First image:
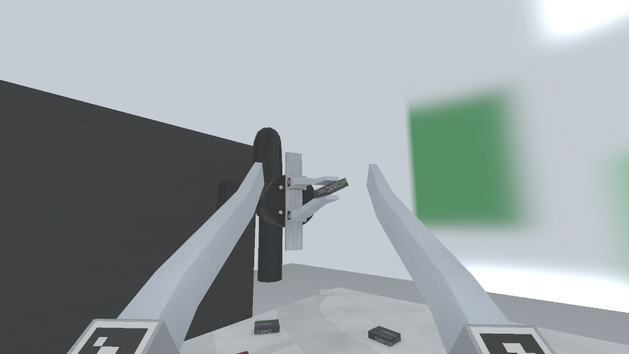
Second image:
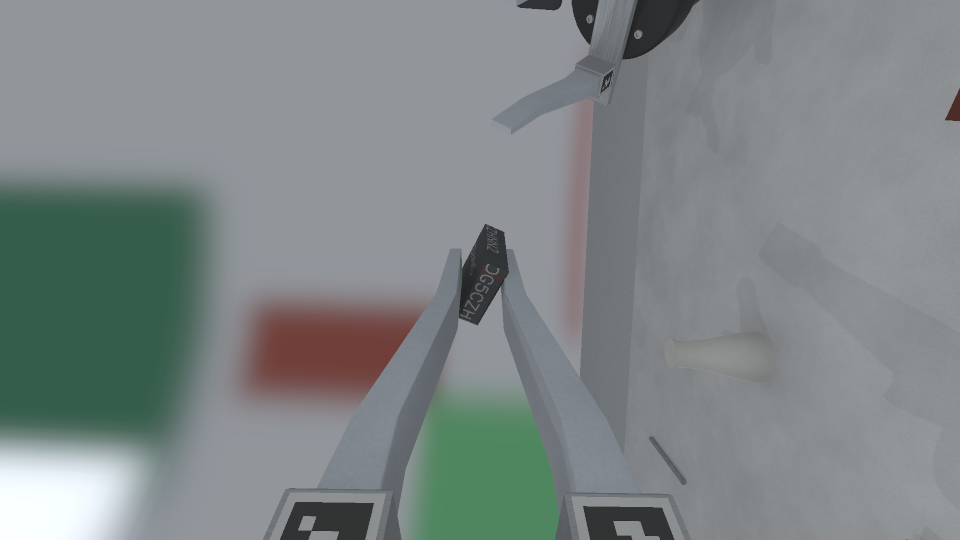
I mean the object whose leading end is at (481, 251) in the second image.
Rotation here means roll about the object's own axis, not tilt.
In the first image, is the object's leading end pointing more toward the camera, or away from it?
Toward

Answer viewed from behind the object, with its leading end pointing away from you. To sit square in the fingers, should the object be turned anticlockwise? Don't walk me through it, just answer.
Yes
